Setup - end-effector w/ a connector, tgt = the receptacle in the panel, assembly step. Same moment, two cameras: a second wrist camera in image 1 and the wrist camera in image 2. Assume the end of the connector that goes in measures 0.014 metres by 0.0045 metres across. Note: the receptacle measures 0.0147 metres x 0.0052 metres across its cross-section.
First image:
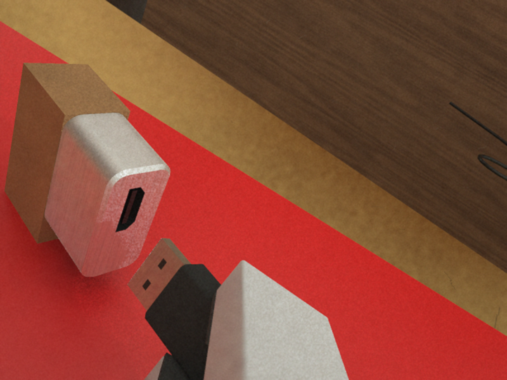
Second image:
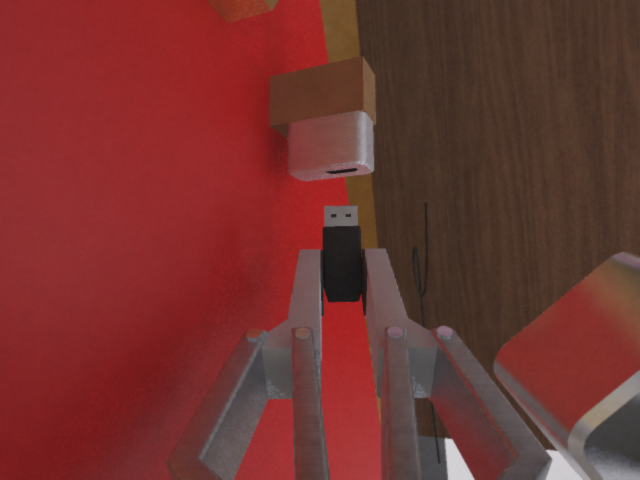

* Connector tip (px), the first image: (150, 260)
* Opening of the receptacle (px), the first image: (131, 209)
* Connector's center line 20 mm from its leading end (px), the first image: (203, 327)
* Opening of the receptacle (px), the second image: (342, 171)
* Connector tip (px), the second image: (340, 206)
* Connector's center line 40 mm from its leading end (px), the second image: (343, 301)
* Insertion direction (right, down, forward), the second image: [0.00, -0.99, 0.15]
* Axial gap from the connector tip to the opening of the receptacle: 17 mm
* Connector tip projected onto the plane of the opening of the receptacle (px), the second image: (340, 167)
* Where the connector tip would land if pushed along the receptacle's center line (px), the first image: (112, 210)
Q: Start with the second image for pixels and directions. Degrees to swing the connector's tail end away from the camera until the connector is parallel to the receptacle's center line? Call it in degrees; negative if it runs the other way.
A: 0
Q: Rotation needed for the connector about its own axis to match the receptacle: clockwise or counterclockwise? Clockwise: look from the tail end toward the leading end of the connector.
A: Counterclockwise
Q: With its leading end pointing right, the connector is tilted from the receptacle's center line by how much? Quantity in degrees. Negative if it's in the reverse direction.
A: -1
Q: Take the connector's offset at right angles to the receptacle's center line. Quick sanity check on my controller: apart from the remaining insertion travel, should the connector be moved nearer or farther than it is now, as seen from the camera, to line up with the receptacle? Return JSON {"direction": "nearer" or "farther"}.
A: {"direction": "farther"}
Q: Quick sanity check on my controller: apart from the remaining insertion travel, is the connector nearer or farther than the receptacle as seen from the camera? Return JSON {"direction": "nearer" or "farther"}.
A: {"direction": "nearer"}
